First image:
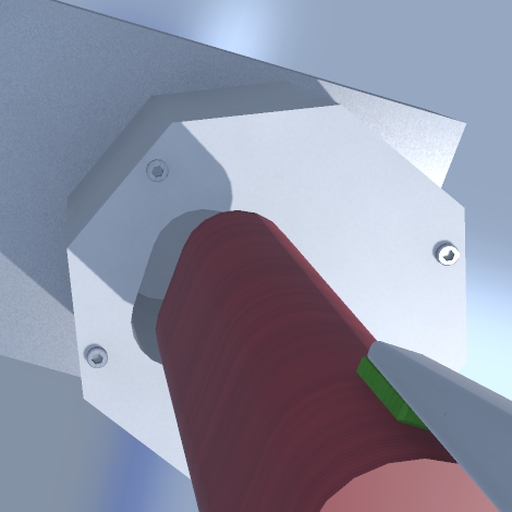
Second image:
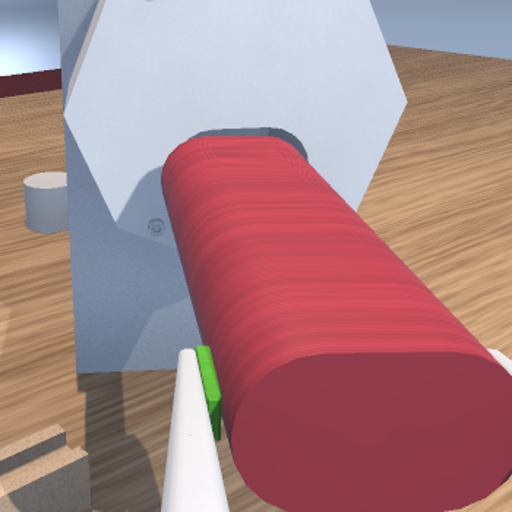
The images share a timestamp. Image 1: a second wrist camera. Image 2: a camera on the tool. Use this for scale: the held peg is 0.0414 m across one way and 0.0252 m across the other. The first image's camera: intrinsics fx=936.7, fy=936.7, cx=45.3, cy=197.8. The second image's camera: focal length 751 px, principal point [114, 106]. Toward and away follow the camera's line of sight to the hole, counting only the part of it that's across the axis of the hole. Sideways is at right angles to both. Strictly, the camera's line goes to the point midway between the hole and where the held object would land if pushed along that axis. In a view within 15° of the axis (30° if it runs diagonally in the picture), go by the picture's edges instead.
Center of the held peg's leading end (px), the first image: [223, 297]
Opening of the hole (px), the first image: [193, 290]
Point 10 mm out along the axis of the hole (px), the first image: [198, 304]
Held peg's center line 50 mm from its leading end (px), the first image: [269, 389]
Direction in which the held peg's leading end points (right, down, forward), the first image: [0.02, -0.22, 0.97]
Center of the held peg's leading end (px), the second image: [233, 179]
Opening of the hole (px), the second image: [240, 169]
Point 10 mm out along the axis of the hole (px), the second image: [247, 179]
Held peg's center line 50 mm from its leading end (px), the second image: [275, 250]
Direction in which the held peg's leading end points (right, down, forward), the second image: [-0.03, -0.22, 0.98]
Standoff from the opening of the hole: 18.0 mm
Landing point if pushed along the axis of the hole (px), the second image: [222, 160]
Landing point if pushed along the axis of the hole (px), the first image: [211, 273]

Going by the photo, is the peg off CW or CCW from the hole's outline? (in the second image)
It's off 2° CW.

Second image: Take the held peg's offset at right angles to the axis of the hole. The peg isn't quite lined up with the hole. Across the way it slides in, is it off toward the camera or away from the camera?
toward
